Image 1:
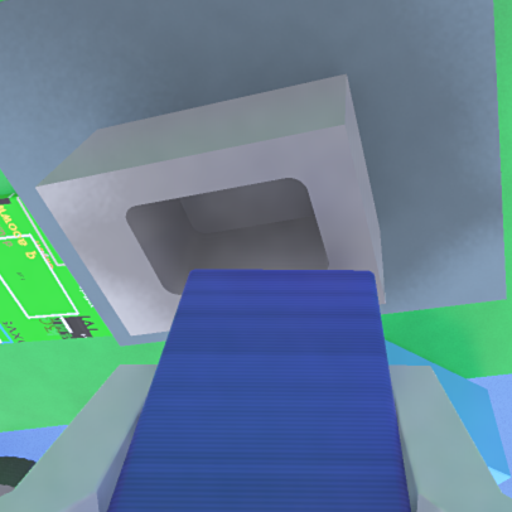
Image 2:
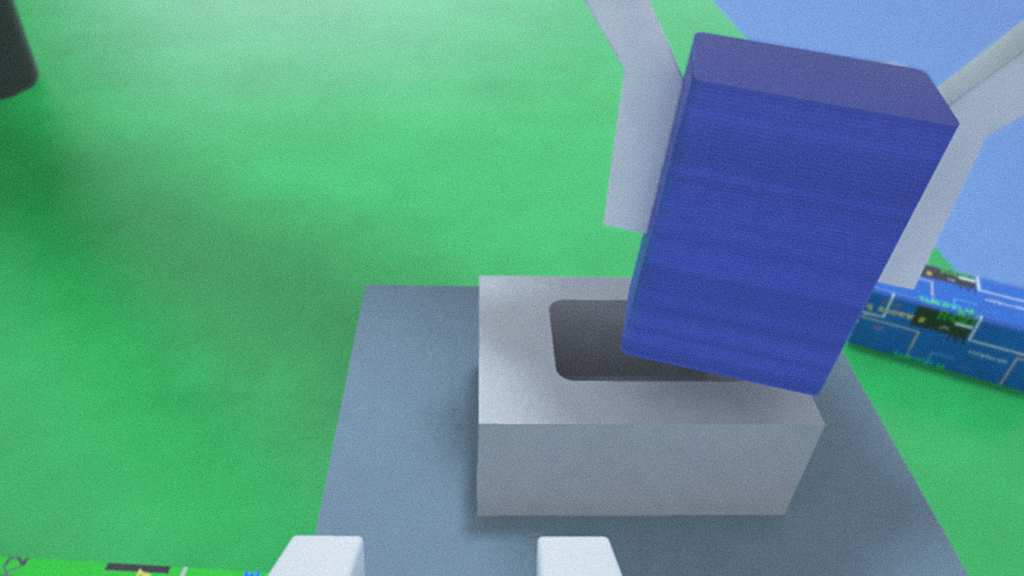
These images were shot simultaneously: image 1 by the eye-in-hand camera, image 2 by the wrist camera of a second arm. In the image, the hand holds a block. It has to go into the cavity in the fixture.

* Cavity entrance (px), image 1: [228, 241]
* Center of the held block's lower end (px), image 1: [283, 310]
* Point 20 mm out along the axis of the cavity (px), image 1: [204, 310]
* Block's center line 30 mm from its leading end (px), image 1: [271, 455]
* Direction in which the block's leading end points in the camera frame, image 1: [0.01, -0.53, 0.85]
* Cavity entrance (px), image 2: [645, 338]
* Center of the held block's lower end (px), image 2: [718, 336]
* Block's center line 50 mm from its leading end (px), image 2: [812, 84]
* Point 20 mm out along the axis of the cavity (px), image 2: [661, 261]
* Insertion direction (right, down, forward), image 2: [-0.03, 0.78, 0.62]
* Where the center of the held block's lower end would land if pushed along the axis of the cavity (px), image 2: [706, 377]
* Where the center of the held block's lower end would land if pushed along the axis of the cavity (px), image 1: [289, 274]

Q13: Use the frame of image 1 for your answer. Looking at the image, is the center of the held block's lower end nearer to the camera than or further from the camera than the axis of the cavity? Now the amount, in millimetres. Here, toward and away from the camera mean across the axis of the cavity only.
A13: Further, 5 mm

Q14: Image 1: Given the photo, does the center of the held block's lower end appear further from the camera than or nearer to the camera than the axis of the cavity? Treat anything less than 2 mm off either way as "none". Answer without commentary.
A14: Further

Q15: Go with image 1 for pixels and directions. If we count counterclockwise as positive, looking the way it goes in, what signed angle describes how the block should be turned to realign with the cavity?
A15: 14°

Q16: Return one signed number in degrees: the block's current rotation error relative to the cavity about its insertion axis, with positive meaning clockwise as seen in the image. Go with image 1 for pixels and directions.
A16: 14

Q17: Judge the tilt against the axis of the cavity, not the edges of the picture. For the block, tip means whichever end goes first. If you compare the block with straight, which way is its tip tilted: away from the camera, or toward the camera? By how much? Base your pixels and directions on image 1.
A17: Away from the camera, 2 degrees

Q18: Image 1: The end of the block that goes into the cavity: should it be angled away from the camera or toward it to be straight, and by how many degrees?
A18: Toward the camera, 2°

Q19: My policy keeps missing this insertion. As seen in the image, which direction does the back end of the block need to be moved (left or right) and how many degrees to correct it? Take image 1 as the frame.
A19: Left, 3 degrees

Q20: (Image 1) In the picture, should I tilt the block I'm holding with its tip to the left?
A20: No

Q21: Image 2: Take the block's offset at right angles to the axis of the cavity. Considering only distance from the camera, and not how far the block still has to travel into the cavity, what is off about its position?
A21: It is too close to the camera
